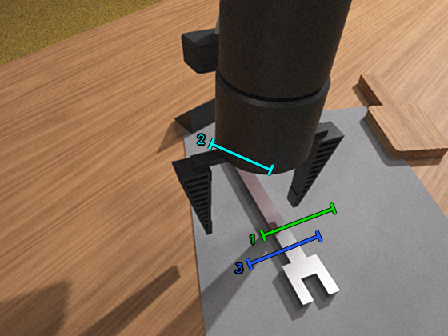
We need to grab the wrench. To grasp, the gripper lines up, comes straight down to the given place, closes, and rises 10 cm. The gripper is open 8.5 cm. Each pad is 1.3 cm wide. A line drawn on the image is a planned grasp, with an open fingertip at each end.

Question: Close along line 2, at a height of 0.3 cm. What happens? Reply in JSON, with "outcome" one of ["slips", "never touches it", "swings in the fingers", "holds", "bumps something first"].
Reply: {"outcome": "slips"}
